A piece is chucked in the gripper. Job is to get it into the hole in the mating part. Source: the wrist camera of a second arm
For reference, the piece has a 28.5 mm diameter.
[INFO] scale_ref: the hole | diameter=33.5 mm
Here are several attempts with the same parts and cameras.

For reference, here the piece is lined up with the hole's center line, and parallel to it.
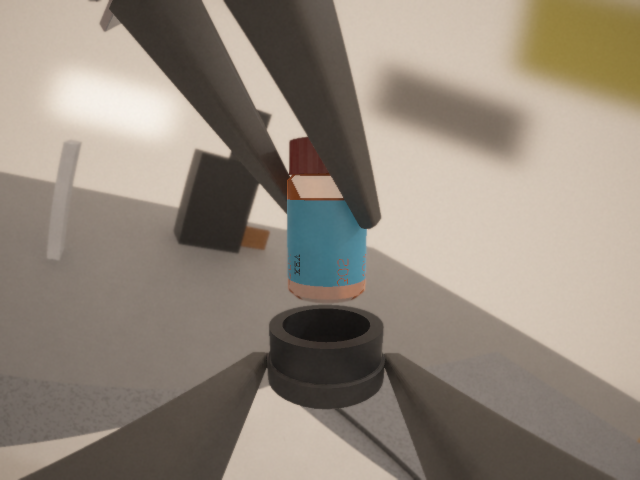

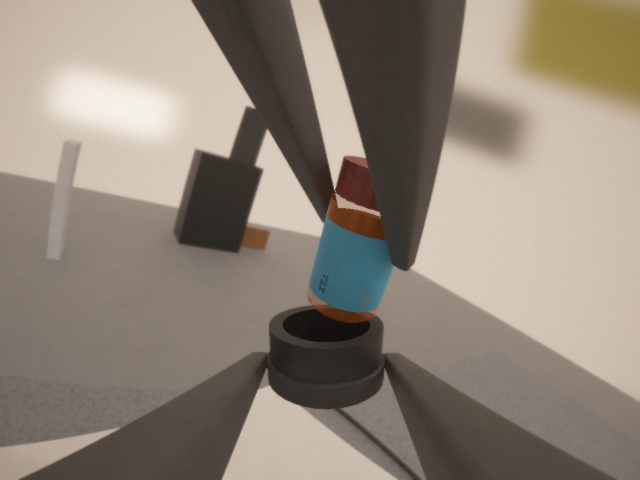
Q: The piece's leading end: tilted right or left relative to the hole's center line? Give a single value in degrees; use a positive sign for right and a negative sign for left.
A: -13.8
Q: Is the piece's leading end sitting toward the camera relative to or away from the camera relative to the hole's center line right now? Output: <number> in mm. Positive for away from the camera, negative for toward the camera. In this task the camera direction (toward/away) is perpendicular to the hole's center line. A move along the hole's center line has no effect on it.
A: 5.5
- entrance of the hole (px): (326, 323)
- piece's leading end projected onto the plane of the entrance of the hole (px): (340, 318)
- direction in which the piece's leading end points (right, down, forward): [-0.23, 0.90, 0.37]
